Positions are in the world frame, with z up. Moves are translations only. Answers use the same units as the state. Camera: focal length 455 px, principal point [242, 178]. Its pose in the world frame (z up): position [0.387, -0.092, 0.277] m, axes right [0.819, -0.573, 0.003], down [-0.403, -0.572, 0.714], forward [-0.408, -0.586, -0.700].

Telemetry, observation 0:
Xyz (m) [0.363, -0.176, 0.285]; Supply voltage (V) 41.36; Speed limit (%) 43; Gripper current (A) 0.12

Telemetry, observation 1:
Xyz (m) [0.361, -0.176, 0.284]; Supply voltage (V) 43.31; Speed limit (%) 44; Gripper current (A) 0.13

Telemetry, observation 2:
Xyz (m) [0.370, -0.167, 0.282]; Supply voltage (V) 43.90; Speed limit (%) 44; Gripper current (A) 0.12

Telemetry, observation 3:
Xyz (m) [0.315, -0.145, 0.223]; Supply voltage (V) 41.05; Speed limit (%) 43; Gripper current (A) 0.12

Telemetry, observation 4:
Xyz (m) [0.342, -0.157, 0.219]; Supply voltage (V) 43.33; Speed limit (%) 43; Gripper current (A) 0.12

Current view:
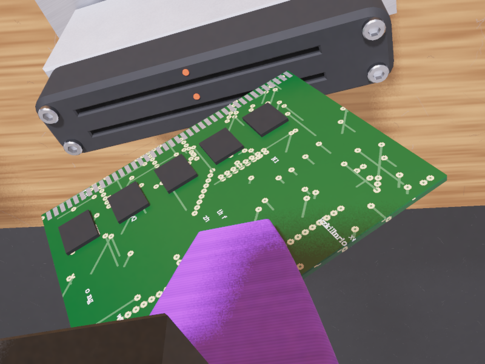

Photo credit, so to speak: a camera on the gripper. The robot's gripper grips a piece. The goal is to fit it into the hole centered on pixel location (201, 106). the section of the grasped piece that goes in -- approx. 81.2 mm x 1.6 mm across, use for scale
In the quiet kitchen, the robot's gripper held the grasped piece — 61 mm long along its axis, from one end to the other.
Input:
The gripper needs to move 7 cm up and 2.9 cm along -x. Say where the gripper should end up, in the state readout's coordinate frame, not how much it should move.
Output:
[0.313, -0.157, 0.289]
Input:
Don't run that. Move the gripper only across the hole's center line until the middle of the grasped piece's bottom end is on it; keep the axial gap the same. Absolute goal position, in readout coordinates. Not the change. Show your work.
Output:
Now at [0.342, -0.157, 0.219]
Move by [0.003, -0.008, 0.000]
x: 0.342 + 0.003 = 0.345
y: -0.157 - 0.008 = -0.165
z: 0.219 + 0.000 = 0.219
Answer: [0.345, -0.165, 0.219]
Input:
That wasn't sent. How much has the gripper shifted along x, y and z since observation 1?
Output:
[-0.019, 0.019, -0.065]
